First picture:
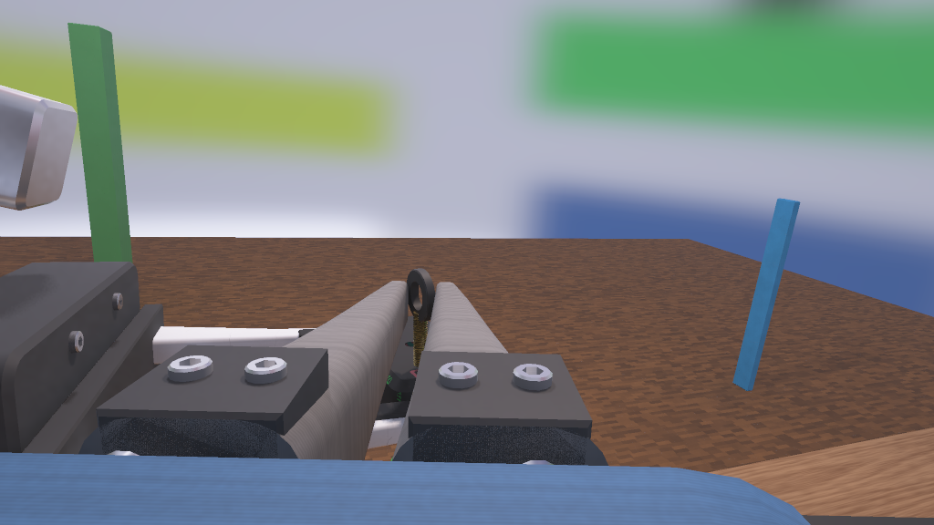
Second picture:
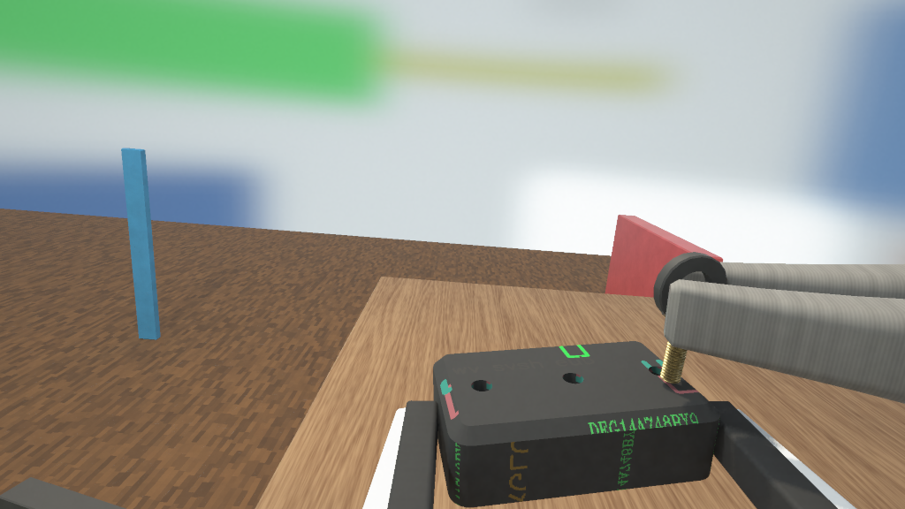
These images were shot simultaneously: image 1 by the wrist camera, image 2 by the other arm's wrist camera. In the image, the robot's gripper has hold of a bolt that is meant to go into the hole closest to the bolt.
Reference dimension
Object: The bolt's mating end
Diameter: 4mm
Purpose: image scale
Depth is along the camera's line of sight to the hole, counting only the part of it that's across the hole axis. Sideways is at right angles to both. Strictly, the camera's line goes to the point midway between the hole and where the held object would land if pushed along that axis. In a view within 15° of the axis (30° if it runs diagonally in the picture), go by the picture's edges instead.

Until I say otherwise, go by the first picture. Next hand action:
Tilt the bolt's back end 4° farther from the camera, pivoting on its tip. Move the bolt 5.6 mm right and 1.4 mm farther from the camera. Then push it straight in.
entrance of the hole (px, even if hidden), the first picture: [440, 367]
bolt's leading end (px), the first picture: [420, 364]
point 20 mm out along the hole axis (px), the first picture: [441, 299]
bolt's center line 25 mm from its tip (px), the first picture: [420, 279]
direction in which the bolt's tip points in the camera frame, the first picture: [-0.02, 0.96, 0.27]
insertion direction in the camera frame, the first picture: [-0.03, 0.98, 0.21]
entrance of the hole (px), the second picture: [659, 371]
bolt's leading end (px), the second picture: [669, 378]
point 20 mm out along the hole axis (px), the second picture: [670, 286]
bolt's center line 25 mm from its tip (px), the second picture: [695, 266]
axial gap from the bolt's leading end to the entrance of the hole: 1.5 mm
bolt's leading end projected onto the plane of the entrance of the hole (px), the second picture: [669, 385]
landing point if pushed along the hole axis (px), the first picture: [420, 369]
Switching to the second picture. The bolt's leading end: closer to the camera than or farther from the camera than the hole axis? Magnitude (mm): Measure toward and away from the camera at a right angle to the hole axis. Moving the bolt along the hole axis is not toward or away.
closer, 5.3 mm
